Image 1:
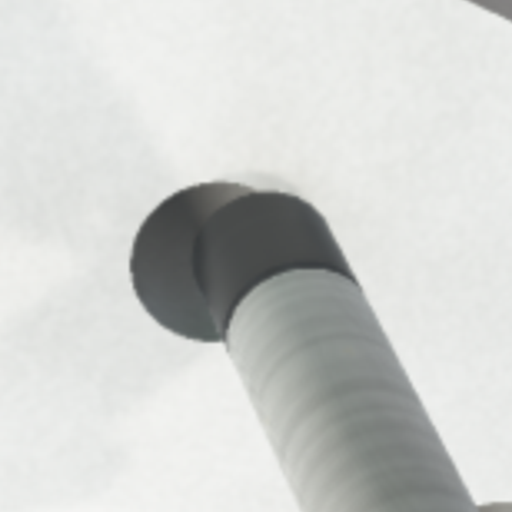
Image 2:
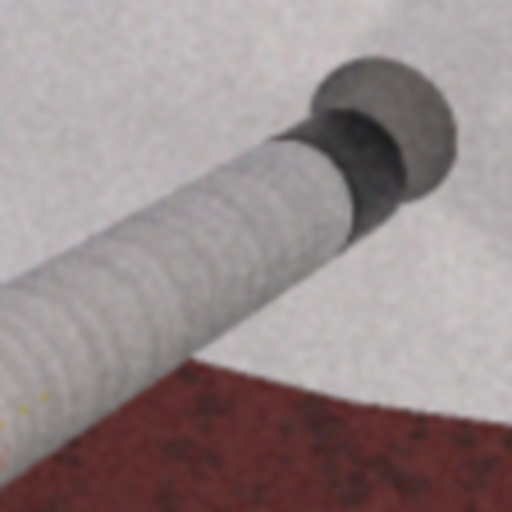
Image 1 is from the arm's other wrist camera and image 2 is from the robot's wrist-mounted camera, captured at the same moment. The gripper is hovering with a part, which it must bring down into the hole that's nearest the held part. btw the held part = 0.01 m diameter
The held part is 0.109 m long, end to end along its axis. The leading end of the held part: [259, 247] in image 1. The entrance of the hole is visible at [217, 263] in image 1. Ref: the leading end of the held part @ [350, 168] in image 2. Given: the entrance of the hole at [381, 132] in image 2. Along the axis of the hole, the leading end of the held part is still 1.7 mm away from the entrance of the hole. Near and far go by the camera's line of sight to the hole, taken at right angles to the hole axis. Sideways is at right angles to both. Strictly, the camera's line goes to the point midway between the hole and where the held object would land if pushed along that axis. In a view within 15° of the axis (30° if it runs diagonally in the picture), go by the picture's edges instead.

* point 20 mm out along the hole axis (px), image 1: [289, 390]
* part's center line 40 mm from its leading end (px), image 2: [83, 333]
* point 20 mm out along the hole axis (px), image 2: [280, 237]
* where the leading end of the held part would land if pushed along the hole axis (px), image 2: [359, 160]
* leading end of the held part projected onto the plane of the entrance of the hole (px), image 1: [253, 237]
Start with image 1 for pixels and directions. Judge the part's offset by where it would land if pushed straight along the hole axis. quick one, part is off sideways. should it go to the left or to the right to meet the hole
to the left
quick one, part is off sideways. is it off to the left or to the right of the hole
to the right
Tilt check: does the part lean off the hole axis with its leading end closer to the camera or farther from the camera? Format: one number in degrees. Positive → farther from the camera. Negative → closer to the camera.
-7
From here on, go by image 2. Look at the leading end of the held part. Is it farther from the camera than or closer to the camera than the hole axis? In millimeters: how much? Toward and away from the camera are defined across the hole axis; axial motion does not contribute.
farther, 3.1 mm
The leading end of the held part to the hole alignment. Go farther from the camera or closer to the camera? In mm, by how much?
closer, 3.1 mm
